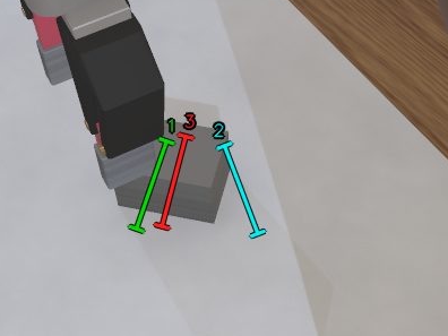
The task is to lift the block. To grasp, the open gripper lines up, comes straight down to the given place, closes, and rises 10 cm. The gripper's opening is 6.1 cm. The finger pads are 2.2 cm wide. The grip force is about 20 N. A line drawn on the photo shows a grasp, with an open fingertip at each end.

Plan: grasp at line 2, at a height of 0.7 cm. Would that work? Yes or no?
No
